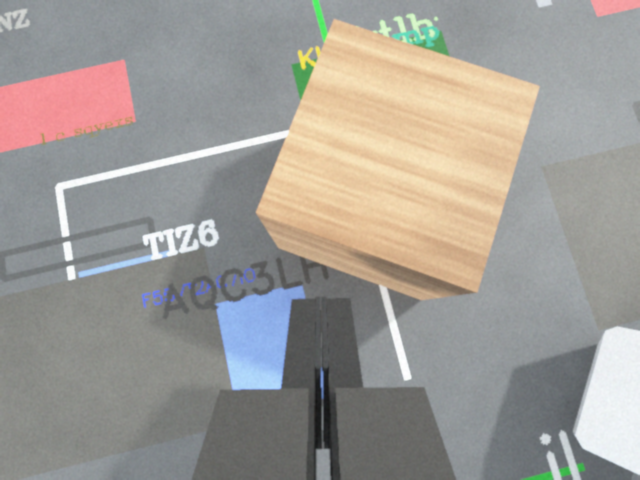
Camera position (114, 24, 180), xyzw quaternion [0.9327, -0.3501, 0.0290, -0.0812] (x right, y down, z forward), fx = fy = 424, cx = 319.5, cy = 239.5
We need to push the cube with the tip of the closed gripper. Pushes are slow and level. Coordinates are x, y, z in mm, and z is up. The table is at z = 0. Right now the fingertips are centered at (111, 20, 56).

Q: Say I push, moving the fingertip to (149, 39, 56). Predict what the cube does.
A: It slides along with almost no turn.

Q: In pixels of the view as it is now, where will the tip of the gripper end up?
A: (373, 200)

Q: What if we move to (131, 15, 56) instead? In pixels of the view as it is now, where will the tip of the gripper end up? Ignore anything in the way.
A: (383, 297)

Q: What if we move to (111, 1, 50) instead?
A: (362, 379)

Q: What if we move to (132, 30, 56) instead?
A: (352, 257)

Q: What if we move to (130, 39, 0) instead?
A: (325, 262)

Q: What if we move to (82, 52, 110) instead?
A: (59, 315)

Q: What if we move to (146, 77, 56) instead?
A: (284, 116)

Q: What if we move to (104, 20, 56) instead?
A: (301, 349)
